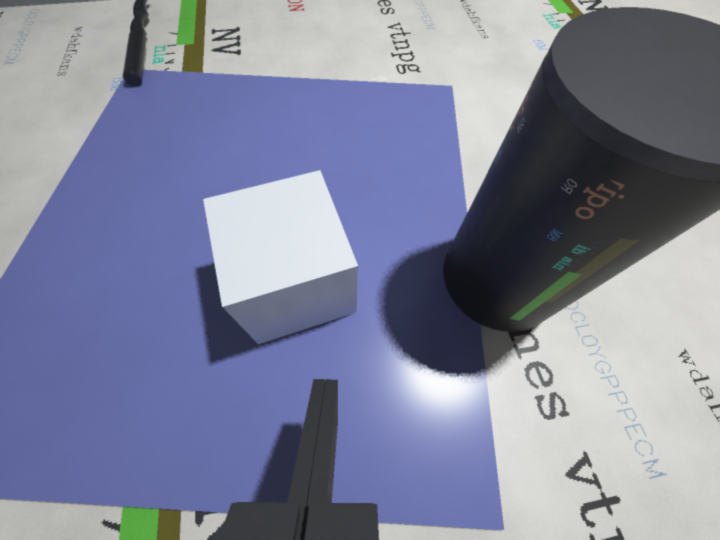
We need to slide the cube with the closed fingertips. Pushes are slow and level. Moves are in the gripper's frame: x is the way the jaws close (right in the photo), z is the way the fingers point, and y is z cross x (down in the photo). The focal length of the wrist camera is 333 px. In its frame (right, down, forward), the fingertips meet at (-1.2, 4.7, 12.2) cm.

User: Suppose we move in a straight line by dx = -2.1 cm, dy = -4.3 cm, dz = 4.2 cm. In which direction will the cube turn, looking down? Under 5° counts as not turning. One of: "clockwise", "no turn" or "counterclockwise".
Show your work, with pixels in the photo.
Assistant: The push goes from (326, 399) to (287, 255).
In the photo, it goes mostly up.
The center of mass is at (287, 261). Projected to the push's height, it's at (281, 243).
The push's line passes through the center of mass.
Pushing up, through the center of mass, slides it with almost no turn.
Answer: no turn

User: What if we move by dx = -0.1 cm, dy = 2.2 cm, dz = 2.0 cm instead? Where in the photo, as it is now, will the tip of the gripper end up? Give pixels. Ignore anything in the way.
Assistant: (328, 411)

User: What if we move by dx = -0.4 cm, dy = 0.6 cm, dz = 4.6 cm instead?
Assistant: (327, 349)
